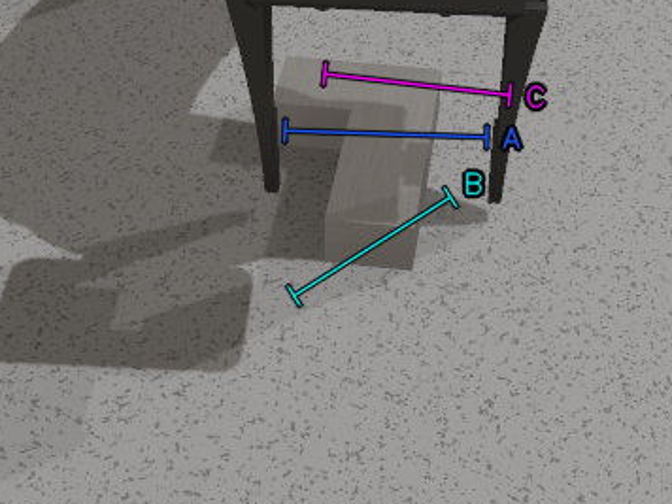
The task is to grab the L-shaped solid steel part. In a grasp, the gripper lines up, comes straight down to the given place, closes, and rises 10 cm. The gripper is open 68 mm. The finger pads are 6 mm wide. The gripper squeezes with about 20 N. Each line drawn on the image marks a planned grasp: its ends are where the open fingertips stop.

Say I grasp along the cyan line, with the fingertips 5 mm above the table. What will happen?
It slips out as the fingers close.
